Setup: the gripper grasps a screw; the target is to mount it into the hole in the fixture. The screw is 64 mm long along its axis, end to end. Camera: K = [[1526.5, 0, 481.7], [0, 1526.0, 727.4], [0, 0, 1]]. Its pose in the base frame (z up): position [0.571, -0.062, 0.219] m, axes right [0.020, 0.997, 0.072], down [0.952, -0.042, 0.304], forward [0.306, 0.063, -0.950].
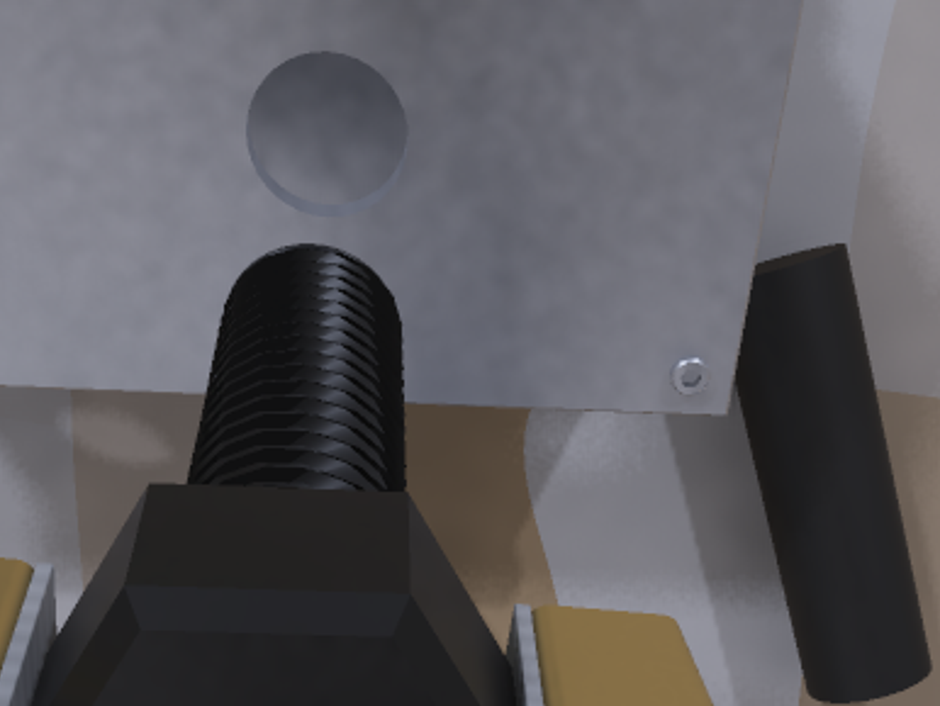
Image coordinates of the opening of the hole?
[327, 137]
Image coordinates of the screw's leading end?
[312, 327]
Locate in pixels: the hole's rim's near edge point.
[335, 52]
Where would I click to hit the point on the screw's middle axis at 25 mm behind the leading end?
[300, 463]
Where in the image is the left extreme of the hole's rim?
[246, 125]
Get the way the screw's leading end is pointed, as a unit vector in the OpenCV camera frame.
[-0.05, -0.61, 0.79]
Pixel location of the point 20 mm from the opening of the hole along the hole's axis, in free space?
[321, 204]
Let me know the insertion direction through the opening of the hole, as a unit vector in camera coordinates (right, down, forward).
[-0.05, -0.62, 0.78]
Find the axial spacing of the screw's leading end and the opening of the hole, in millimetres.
35.6
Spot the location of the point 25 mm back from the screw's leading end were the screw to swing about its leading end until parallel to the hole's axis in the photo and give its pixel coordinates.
[299, 465]
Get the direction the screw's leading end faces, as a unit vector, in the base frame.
[-0.34, 0.02, -0.94]
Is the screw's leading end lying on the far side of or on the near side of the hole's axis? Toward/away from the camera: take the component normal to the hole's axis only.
far side
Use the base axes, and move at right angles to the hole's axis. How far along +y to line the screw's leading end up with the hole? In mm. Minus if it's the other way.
0.6
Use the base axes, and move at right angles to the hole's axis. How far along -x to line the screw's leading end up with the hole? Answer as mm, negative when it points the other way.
5.1
